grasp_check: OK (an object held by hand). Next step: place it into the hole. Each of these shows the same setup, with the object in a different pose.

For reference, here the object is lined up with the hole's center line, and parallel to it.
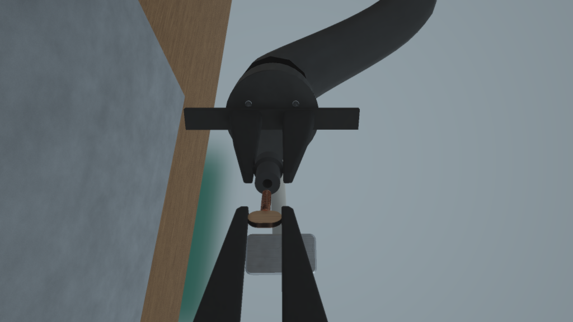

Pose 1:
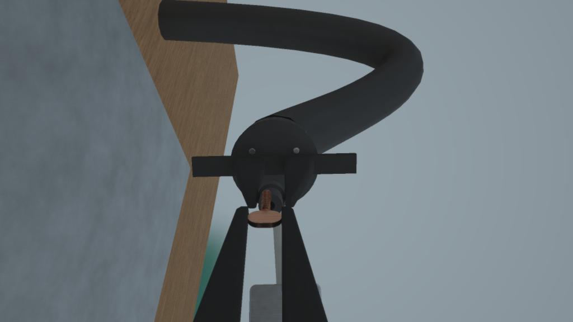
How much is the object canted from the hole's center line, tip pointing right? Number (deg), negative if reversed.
-1.7
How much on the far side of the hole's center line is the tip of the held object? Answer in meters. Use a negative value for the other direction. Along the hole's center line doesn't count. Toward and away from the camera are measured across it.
-0.0105
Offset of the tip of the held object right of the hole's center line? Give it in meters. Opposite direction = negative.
-0.0023
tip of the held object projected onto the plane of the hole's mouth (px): [268, 184]
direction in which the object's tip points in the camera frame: [-0.02, -0.38, 0.93]

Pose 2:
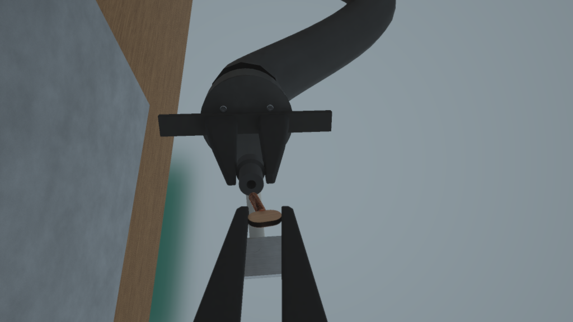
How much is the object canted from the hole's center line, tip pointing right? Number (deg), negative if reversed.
-10.7
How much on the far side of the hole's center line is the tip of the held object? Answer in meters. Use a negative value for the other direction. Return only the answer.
-0.0010
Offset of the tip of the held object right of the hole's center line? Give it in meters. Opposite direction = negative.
+0.0004
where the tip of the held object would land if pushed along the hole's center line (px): [252, 182]
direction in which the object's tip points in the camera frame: [-0.30, -0.31, 0.90]

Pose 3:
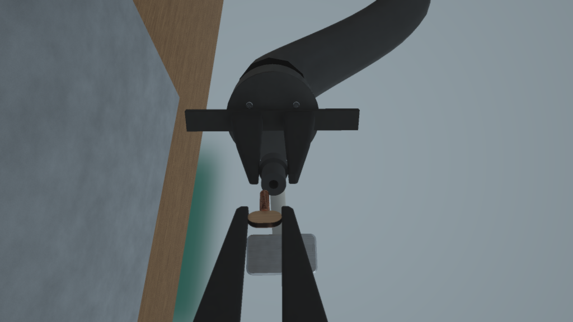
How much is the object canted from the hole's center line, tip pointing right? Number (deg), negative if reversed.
-1.5
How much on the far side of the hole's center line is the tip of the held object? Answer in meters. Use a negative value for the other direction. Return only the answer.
-0.0010
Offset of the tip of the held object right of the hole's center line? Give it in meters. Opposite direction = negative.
-0.0041
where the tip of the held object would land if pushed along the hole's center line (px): [264, 182]
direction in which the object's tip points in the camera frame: [-0.06, -0.38, 0.92]
